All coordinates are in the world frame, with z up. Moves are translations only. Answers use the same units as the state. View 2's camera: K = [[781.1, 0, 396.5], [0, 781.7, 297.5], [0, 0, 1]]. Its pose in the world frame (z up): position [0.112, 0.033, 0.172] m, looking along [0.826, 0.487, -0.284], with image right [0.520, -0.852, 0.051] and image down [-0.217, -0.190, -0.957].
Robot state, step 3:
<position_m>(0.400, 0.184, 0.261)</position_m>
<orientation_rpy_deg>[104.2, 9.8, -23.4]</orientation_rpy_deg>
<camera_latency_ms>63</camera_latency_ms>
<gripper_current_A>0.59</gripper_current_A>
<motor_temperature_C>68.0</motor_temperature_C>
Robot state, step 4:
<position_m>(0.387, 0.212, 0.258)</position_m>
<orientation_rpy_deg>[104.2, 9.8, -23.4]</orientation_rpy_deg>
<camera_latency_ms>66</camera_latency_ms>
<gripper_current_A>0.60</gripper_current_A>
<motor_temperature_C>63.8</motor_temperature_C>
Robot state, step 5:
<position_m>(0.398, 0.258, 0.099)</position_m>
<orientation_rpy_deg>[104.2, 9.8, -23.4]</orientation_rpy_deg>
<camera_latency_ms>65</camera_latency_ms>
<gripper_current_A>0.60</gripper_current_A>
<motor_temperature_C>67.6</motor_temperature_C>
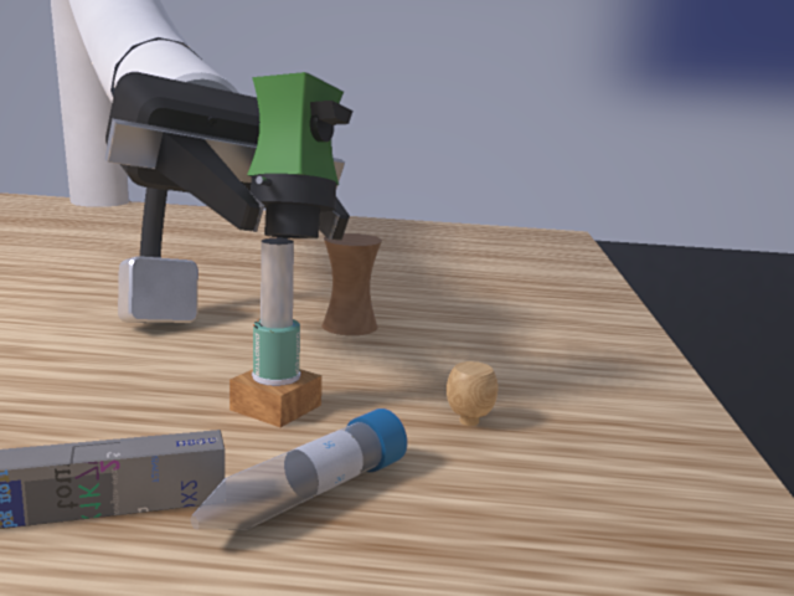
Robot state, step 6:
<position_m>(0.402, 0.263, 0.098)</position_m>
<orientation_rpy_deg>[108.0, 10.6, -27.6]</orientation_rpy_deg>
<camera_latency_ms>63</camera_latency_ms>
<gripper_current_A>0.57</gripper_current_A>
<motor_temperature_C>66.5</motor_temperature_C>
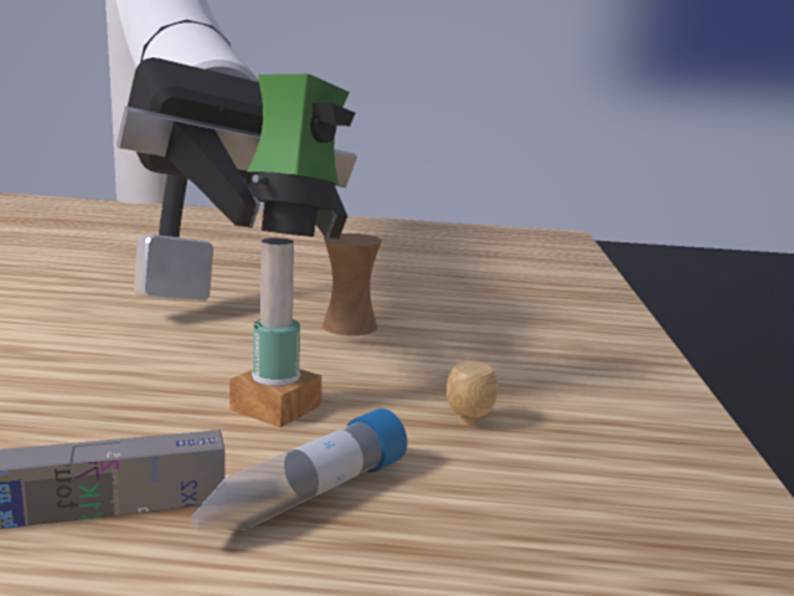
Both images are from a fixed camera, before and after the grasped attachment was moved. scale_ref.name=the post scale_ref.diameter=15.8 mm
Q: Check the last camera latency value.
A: 63 ms
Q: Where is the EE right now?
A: (0.402, 0.263, 0.098)
